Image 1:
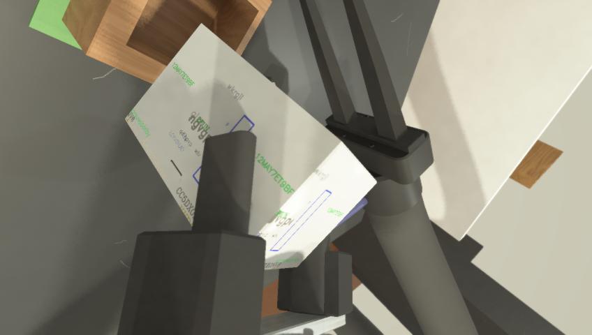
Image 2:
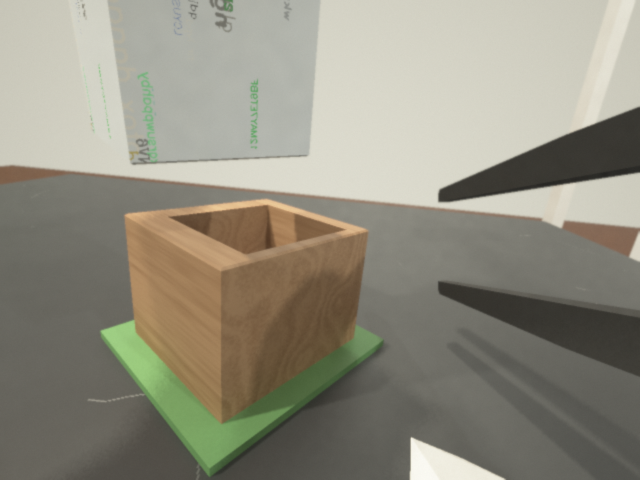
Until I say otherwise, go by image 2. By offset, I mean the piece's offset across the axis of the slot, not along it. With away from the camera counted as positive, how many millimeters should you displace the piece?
17.7 mm
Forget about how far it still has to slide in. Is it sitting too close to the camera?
Yes
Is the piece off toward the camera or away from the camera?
toward the camera
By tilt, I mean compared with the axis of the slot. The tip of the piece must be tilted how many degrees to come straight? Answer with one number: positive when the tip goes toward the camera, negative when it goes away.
+6°
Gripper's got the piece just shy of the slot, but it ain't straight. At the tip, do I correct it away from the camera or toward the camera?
Toward
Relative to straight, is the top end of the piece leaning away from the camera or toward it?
It leans 6 degrees toward the camera.
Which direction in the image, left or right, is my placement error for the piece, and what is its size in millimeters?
Left, 21.5 mm
